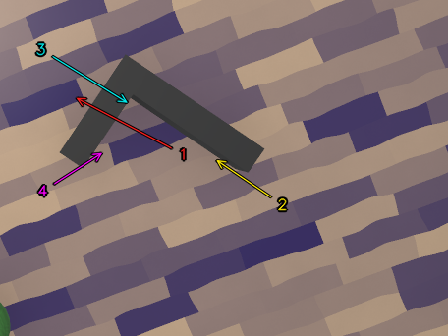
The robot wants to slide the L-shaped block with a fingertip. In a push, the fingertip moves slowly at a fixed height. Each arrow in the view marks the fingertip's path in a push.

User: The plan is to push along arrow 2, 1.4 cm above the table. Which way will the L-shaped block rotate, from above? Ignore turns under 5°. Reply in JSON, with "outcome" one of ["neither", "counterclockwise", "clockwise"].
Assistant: {"outcome": "neither"}
